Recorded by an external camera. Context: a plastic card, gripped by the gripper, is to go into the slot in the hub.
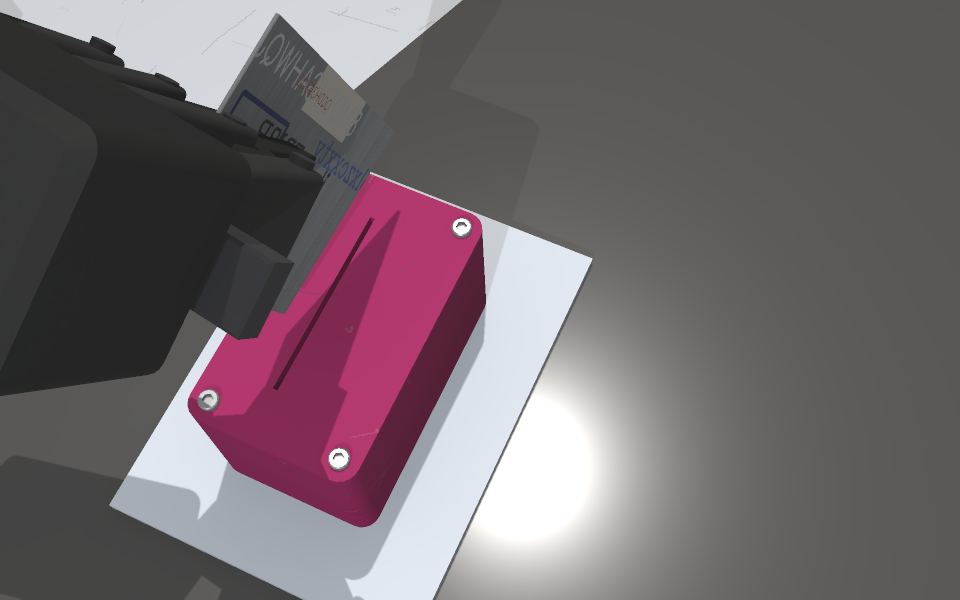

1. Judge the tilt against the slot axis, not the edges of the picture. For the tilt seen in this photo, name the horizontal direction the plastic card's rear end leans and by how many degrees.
Left, 14°
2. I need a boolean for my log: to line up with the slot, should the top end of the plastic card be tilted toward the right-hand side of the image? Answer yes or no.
yes
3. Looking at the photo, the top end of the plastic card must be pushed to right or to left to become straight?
right
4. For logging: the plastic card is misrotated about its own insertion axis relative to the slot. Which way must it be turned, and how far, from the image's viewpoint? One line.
counterclockwise 9 degrees
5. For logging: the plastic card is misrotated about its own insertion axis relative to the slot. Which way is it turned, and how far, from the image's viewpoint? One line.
clockwise 9 degrees
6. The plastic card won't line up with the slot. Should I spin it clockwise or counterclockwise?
Spin it 9° counterclockwise.
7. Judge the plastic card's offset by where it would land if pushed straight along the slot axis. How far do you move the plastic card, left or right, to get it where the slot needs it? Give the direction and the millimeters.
9.4 mm left
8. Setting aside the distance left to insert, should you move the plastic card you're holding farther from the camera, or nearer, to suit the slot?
Nearer
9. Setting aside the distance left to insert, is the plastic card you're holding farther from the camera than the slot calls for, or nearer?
Farther
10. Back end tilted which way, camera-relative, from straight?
Toward the camera.
